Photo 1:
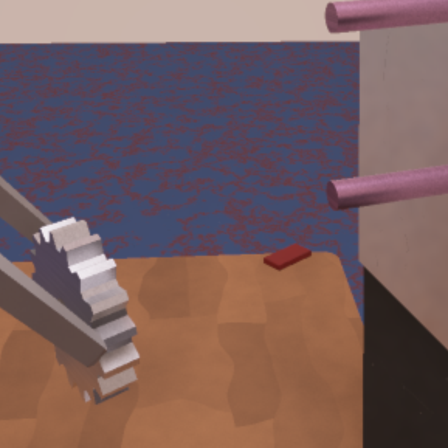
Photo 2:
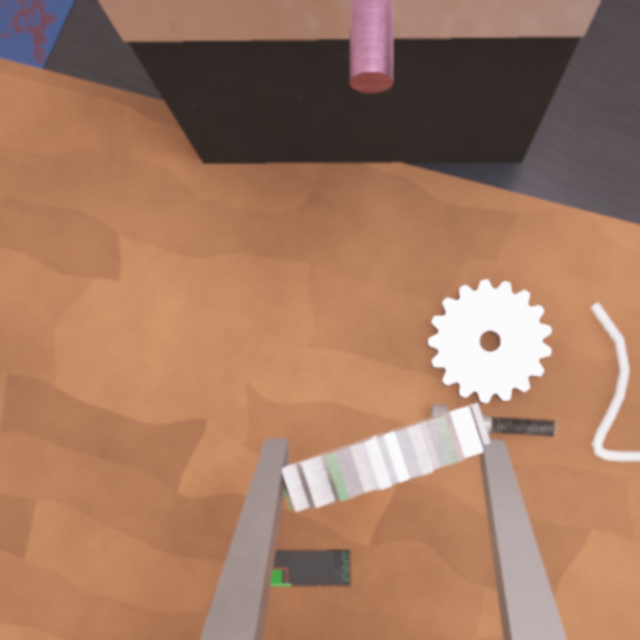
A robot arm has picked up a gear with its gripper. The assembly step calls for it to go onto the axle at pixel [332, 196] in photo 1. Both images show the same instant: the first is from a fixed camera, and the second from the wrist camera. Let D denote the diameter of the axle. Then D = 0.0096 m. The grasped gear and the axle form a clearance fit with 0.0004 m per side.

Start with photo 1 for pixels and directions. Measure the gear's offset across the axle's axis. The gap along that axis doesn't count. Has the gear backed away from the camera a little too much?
Yes
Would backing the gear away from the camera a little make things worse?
Yes
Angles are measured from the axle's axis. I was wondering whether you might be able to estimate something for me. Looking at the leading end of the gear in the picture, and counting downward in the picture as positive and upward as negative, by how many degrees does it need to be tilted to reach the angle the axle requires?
+11°
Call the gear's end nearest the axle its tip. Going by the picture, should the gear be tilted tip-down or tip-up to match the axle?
tip-down
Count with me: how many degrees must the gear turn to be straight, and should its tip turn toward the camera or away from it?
15 degrees, toward the camera.
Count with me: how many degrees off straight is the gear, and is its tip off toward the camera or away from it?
15 degrees, away from the camera.
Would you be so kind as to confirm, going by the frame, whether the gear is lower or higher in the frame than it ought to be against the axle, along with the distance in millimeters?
Lower, 20.9 mm
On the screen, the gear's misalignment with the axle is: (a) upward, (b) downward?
(b) downward
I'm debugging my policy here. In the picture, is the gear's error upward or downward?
Downward
